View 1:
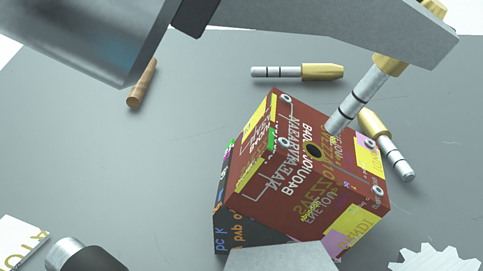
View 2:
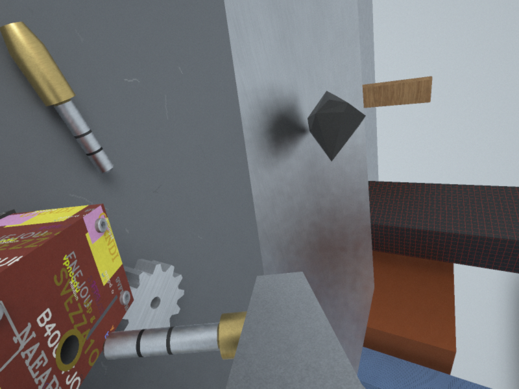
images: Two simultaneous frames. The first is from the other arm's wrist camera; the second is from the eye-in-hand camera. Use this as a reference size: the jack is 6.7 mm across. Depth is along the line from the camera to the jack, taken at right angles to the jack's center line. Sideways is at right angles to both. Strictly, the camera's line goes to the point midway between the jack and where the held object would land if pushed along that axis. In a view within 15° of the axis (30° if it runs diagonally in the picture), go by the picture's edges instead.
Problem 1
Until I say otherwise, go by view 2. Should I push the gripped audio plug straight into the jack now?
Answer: Yes. It's lined up and straight, so slide it straight in.
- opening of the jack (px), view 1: [313, 150]
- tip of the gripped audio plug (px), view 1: [330, 131]
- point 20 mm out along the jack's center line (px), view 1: [347, 111]
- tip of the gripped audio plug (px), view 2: [107, 345]
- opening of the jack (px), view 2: [70, 349]
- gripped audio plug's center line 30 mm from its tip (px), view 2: [223, 335]
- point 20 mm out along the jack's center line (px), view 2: [145, 342]
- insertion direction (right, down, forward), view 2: [-0.99, 0.11, 0.04]
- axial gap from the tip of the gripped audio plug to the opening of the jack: 10.0 mm
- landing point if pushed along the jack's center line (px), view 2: [70, 349]
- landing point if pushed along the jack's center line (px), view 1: [314, 151]
